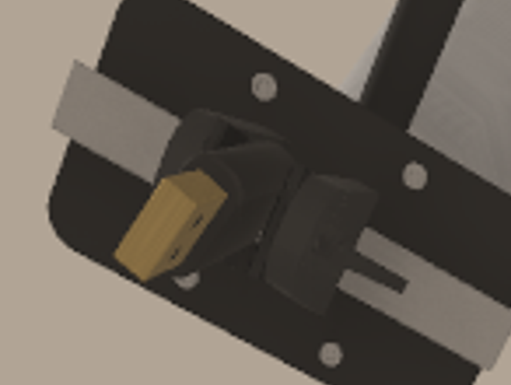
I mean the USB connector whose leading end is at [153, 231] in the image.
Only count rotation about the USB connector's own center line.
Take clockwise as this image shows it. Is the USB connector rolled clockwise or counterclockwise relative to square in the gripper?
clockwise
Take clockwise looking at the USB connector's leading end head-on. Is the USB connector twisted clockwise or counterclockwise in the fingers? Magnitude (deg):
clockwise, 14°
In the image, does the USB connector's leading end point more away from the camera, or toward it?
toward
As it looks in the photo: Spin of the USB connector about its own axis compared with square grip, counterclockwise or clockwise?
clockwise
